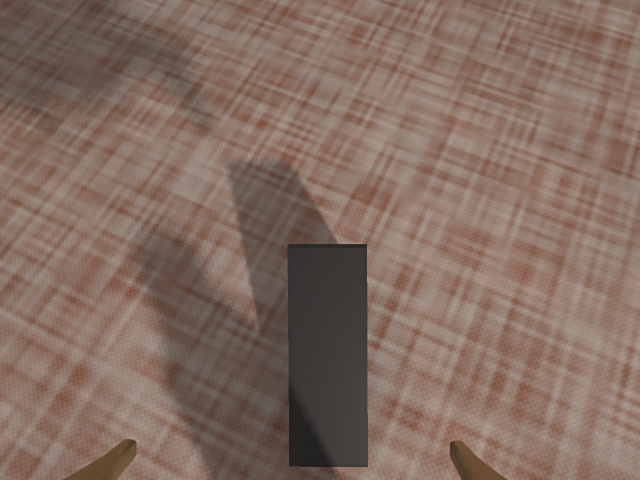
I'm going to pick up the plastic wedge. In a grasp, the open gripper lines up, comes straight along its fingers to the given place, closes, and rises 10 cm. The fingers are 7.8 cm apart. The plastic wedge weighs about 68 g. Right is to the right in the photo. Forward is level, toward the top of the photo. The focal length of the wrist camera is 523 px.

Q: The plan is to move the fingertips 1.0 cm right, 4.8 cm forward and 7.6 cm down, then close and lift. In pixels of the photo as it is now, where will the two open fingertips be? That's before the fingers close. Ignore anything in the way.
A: (237, 339) and (424, 339)

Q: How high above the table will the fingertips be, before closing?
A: 3.7 cm

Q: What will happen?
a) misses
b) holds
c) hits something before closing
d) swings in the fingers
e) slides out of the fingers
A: a
